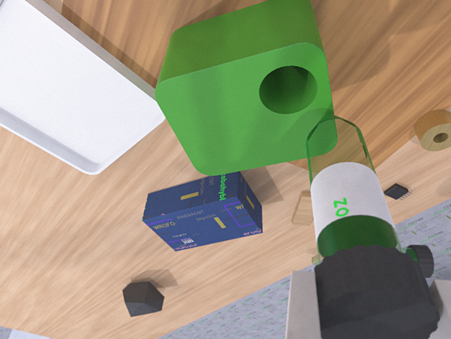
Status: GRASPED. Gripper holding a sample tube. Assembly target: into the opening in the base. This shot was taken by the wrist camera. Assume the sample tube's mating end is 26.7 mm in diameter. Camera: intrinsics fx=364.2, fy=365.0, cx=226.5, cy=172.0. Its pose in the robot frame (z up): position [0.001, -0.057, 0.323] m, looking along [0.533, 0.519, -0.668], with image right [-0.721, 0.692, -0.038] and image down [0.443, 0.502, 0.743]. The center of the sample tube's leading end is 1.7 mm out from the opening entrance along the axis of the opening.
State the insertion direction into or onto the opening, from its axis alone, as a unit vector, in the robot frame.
[0.00, 0.00, -1.00]
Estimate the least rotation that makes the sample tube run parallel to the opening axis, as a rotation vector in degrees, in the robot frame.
[-10, 4, 0]
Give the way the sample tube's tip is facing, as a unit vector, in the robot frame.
[0.07, 0.18, -0.98]
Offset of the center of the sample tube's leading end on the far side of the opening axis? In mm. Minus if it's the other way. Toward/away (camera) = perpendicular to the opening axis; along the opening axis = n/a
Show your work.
Tip at (328,118), opening at (288,91)
Gap along the axis ≈ 1.7 mm
Pushed straight in, it lands at (328,116)
Its miss has a component of 33.3 px farther from the camera
Scale that way ≈ 1.53 px/mm
Offset = 33.3 / 1.53 = 21.8 mm
=> 21.8
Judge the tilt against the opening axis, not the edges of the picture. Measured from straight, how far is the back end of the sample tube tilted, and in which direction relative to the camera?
11°, toward the camera
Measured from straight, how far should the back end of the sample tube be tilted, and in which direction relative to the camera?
11°, away from the camera
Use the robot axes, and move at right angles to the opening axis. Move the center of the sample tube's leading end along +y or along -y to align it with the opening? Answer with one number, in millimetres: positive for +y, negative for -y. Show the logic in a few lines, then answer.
Move right ≈ -17.5 mm, along [-0.90, 0.45, 0.00]
Move farther from the camera ≈ -21.8 mm, along [0.45, 0.90, 0.00]
y: -17.5 × 0.45 + -21.8 × 0.9 = -27.5 mm
=> -27.5
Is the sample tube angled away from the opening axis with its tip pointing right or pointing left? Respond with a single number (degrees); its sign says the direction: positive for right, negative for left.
1
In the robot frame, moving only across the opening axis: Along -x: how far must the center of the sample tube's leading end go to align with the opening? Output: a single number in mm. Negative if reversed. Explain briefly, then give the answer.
Move right ≈ -17.5 mm, along [-0.90, 0.45, 0.00]
Move farther from the camera ≈ -21.8 mm, along [0.45, 0.90, 0.00]
x: -17.5 × -0.9 + -21.8 × 0.45 = 5.9 mm
=> -5.9
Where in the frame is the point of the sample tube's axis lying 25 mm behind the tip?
(334,144)
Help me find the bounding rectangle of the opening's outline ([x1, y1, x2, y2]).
[259, 65, 317, 114]
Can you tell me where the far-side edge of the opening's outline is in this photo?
(292,113)
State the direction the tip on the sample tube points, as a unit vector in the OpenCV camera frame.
[0.11, -0.61, 0.79]
